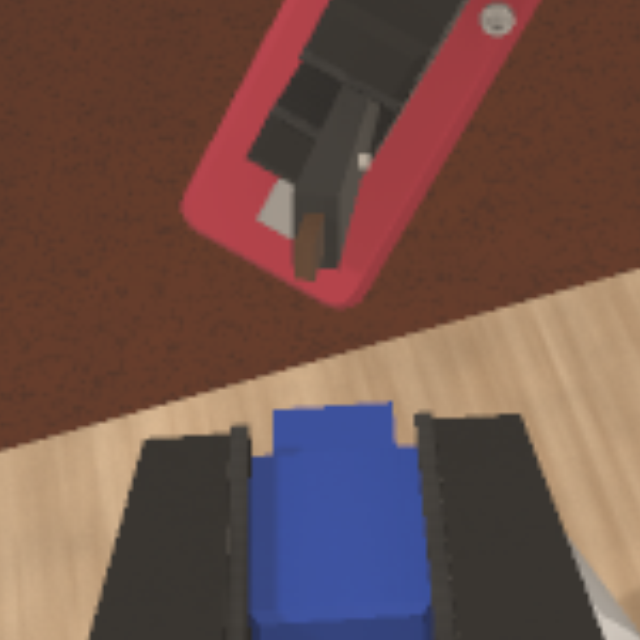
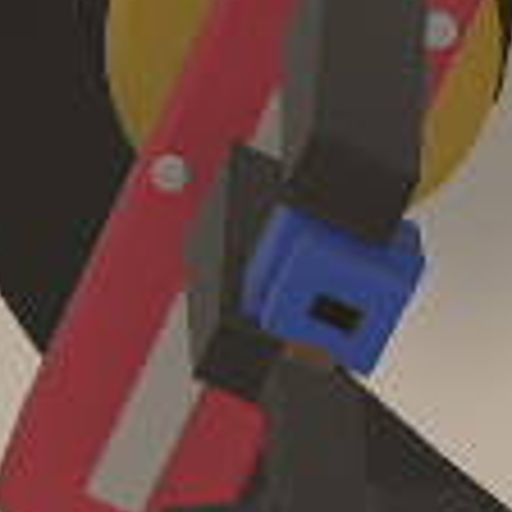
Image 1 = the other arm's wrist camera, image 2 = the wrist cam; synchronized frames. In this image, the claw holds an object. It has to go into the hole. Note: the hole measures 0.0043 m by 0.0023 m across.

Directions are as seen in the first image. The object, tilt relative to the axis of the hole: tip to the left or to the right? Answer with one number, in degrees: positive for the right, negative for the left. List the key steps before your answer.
Tip at (304, 262)
30 mm back along its center line: (353, 123)
If it were straight, that would be at (300, 92)
The difference has a component of 52.0 px to the right
At about 9.87 px/mm, that's 52.0 / 9.87 = 5.3 mm
Its back end leans asin(5.3 / 30) = 10° that way, so its tip points to the left
Answer: -10

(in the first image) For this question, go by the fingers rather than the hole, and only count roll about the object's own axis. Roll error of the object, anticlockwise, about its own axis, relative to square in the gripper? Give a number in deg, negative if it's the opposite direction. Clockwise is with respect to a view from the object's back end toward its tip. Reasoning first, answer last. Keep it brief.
Across its tip, its midline runs from (294, 261) to (314, 263)
Square in the fingers, that would run from (295, 257) to (313, 267)
So it's rolled about 26° clockwise
Answer: -26

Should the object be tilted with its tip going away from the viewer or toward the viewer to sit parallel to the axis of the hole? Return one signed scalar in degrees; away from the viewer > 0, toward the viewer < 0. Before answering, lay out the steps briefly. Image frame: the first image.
Tip at (304, 262)
30 mm back along its center line: (353, 123)
If it were straight, that would be at (300, 92)
The difference has a component of 29.0 px away from the viewer
At about 8.52 px/mm, that's 29.0 / 8.52 = 3.4 mm
Its back end leans asin(3.4 / 30) = 7° that way, so its tip points toward the viewer
Answer: 7

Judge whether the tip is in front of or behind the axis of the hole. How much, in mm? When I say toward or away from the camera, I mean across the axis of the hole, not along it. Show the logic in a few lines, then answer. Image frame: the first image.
The first image: tip at (304, 262), hole at (337, 458)
The second image: tip at (306, 352), hole at (334, 314)
Let g be the gap along the axis, d the offset away from the first image's camera, and s the offset to the right in the first image
s ≈ -2.2 mm
In the first image it looks 17.1 mm out along the axis: 0.65 g - 0.76 d - 0.01 s = 17.1
In the second image it looks -2.6 mm across the axis (right is positive): 0.9 d - 0.44 s = -2.6
Solving: g = 21.6 mm, d = -4.0 mm
Answer: In front, 4.0 mm
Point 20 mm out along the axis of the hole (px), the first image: (330, 309)
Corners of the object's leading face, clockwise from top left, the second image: (289, 337), (331, 351), (323, 368), (281, 354)
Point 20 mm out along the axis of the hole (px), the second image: (339, 385)
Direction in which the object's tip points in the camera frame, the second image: [-0.02, -0.42, 0.91]
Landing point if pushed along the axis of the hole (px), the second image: (305, 278)
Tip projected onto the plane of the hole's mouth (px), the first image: (308, 420)

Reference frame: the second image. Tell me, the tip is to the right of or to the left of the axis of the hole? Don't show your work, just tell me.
Left
